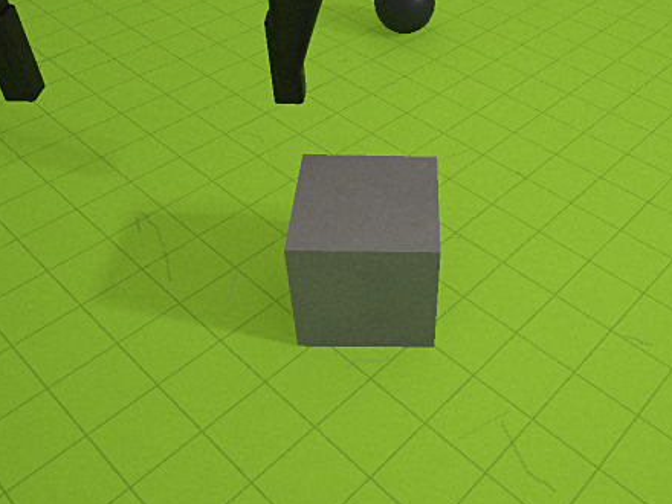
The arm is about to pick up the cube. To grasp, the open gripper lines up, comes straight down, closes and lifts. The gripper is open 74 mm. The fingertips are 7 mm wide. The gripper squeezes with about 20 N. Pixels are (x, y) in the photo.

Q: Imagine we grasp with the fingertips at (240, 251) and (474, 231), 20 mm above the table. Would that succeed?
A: Yes
